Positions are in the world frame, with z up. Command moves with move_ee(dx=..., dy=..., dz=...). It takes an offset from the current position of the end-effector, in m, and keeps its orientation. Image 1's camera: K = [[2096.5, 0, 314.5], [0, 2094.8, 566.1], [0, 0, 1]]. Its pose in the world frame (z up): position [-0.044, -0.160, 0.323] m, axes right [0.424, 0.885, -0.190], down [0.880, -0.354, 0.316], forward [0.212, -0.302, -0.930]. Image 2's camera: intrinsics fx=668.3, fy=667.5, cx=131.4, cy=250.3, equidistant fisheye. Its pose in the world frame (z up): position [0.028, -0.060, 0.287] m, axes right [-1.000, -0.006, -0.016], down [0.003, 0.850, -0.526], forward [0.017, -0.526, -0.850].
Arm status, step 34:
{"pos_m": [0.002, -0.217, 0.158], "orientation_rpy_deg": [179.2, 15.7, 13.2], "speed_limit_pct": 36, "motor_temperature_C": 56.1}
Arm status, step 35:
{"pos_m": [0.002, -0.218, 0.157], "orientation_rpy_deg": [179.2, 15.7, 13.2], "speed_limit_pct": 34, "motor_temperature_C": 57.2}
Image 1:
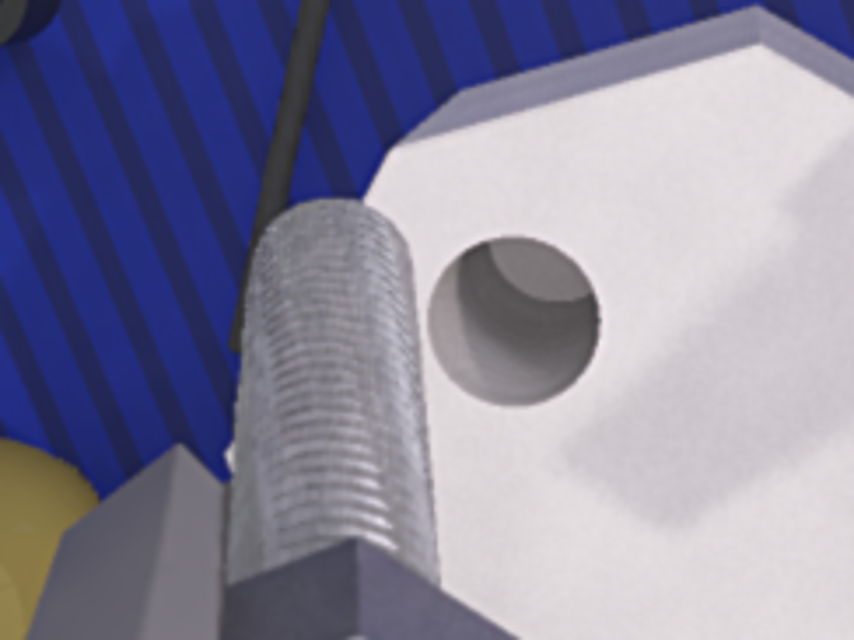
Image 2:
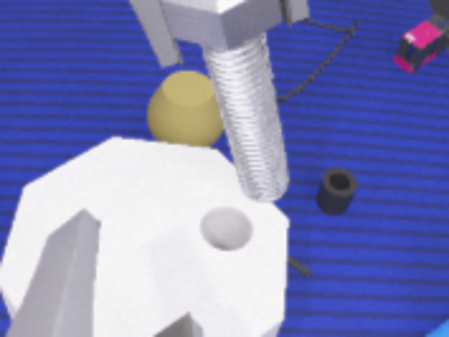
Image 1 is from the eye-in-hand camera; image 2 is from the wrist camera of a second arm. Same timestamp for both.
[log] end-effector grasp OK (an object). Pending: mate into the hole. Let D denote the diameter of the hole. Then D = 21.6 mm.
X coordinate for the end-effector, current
0.002 m
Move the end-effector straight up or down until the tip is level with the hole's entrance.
move_ee(dx=0.000, dy=0.000, dz=-0.009)
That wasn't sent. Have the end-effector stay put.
move_ee(dx=0.000, dy=0.000, dz=0.000)
